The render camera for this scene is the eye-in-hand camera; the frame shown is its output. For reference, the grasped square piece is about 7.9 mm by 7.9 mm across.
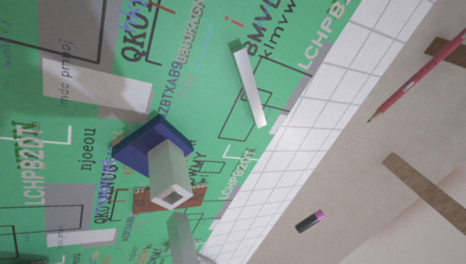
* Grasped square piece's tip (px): (176, 217)
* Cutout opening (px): (172, 198)
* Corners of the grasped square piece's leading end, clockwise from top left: (173, 211), (187, 213), (179, 223), (166, 221)
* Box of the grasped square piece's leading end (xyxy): [166, 211, 187, 223]
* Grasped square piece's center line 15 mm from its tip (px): (181, 243)
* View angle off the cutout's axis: 55°
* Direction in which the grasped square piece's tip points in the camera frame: [-0.37, -0.52, 0.77]

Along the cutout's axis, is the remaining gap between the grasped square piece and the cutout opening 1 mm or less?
No
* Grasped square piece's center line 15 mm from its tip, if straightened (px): (181, 245)
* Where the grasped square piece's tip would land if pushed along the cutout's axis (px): (173, 197)

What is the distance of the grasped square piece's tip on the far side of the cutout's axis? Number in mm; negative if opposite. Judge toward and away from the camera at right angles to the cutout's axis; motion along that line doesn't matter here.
0

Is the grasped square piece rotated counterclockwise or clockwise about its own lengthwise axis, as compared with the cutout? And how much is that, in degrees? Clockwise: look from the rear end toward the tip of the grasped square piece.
Hard to tell from this view: somewhere between 7° counterclockwise and 37° counterclockwise. A closer look or another angle would help.

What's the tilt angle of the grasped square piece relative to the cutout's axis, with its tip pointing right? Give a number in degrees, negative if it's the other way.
-2
